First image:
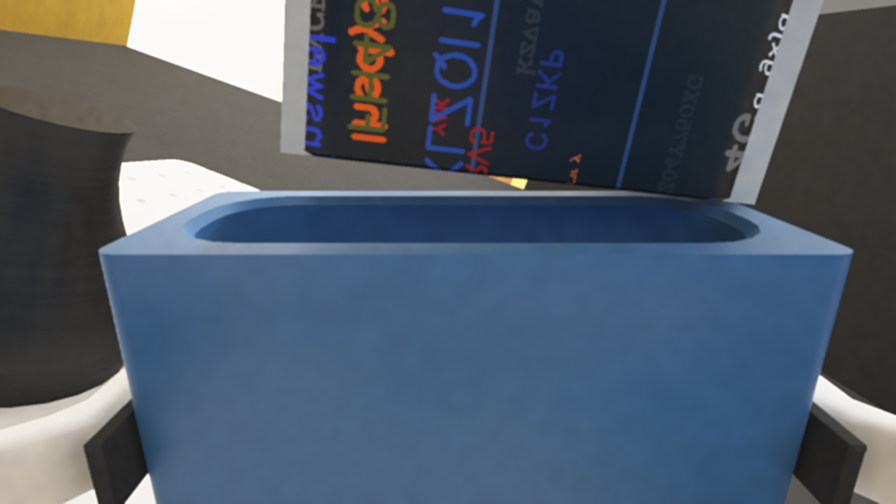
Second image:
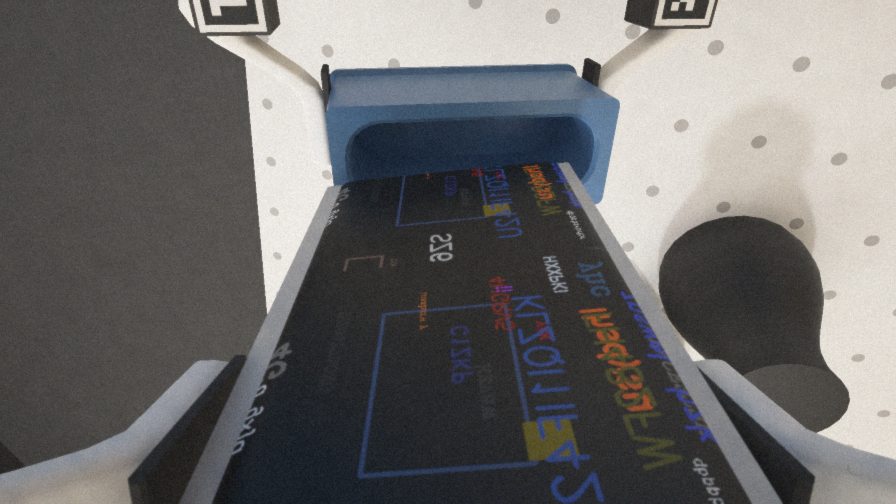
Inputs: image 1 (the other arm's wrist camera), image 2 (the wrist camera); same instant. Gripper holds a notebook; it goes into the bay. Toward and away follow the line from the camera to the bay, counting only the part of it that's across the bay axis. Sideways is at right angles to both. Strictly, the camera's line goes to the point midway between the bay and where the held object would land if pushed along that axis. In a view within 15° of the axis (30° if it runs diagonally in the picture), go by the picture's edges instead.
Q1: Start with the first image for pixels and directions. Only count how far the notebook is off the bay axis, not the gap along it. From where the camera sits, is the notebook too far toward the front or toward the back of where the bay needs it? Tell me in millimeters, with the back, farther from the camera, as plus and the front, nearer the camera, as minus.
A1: +10.3 mm

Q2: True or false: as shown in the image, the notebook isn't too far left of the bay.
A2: True

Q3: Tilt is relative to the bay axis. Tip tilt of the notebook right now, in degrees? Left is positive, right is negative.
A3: +7°
